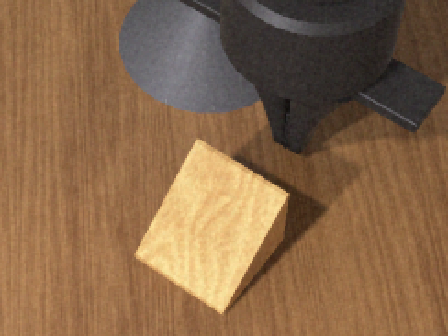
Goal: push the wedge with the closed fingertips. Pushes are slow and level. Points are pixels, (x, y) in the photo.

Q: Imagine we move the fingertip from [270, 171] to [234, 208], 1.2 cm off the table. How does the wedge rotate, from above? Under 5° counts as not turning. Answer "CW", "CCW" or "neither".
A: neither
